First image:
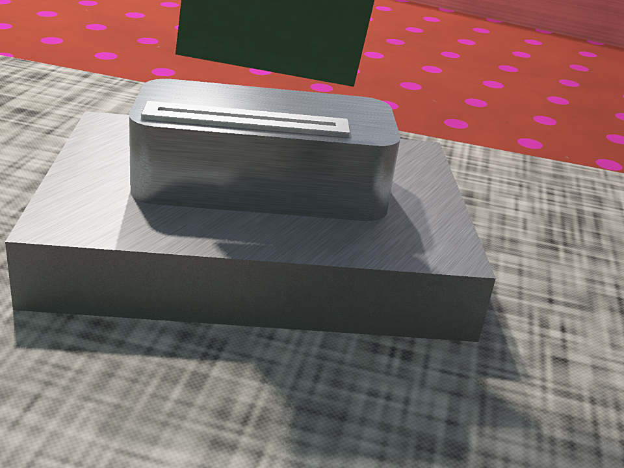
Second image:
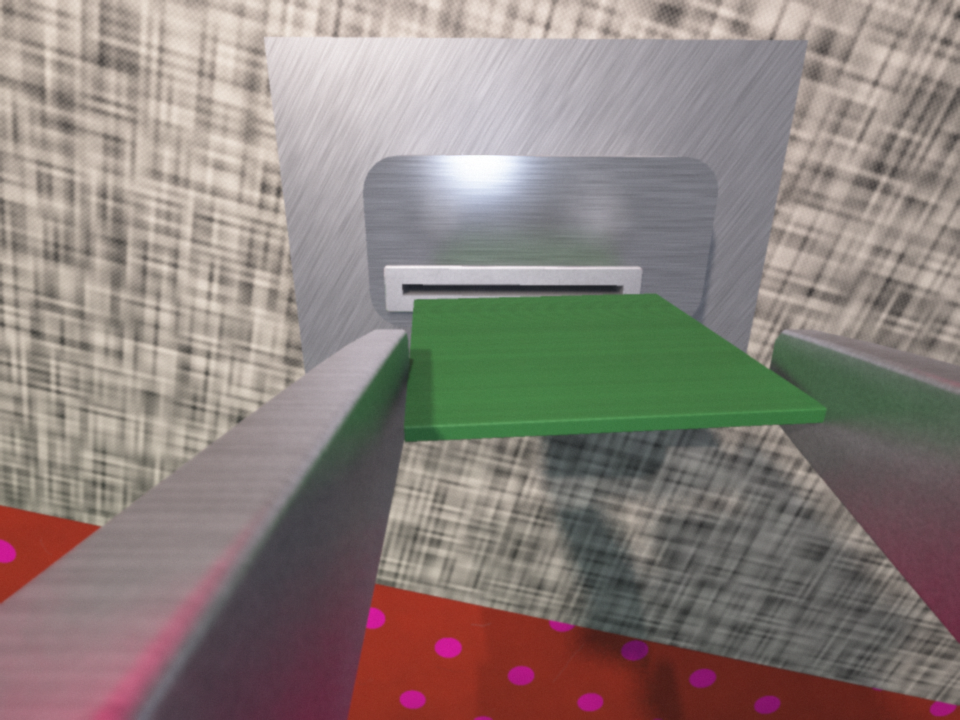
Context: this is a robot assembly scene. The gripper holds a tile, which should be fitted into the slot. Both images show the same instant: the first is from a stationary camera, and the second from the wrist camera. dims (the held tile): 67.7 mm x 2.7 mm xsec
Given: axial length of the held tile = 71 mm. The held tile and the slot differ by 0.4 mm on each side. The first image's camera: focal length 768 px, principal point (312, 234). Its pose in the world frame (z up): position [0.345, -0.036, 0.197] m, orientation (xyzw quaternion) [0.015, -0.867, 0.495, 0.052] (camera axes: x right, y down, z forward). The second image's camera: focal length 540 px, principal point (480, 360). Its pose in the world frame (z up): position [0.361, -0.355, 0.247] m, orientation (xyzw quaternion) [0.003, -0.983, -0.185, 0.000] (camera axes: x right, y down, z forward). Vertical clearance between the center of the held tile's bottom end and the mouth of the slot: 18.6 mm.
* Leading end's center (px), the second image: (537, 300)
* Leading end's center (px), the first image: (265, 69)
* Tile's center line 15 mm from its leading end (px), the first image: (272, 31)
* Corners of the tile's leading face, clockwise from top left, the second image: (414, 299), (655, 293), (654, 302), (415, 308)
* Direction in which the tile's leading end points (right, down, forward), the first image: [-0.20, 0.84, 0.51]
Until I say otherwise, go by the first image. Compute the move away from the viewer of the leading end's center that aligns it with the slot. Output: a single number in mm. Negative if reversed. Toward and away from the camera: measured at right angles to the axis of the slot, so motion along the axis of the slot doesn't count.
-2
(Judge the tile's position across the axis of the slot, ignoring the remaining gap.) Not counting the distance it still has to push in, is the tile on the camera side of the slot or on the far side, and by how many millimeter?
On the far side, 2 mm.
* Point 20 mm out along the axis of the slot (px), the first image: (250, 66)
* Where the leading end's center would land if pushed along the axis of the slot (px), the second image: (531, 285)
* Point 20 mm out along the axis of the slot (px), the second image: (516, 308)
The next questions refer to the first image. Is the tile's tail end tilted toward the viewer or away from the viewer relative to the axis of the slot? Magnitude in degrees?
1° toward
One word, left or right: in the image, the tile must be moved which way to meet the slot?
left
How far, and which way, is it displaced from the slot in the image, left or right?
6 mm right
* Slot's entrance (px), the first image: (247, 116)
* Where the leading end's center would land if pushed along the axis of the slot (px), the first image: (262, 116)
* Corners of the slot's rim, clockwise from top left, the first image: (158, 106), (335, 122), (336, 126), (157, 110)
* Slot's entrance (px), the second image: (512, 290)
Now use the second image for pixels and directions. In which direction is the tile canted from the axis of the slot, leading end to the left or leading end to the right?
Left
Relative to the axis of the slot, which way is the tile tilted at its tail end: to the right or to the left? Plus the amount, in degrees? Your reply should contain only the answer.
5° right
